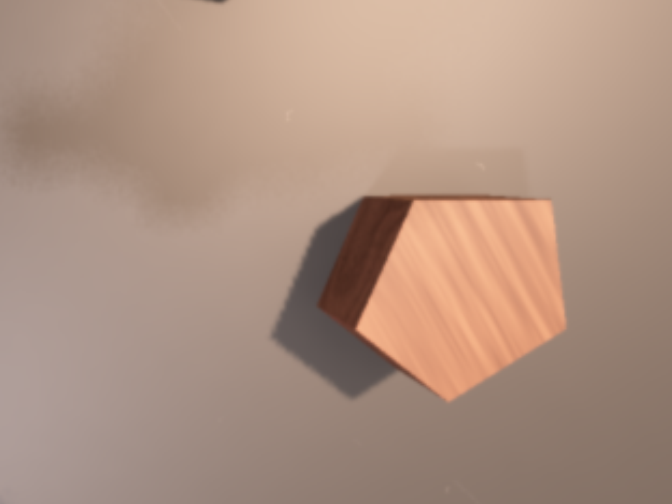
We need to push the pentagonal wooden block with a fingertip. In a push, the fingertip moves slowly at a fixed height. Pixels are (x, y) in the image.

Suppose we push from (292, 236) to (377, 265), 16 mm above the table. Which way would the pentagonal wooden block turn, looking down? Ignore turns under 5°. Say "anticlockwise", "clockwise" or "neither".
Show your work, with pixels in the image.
In the image, it goes mostly right.
The center of mass is at (436, 284). Projected to the push's height, it's at (428, 282).
The push's line passes through the center of mass.
Pushing right, through the center of mass, slides it with almost no turn.
Answer: neither
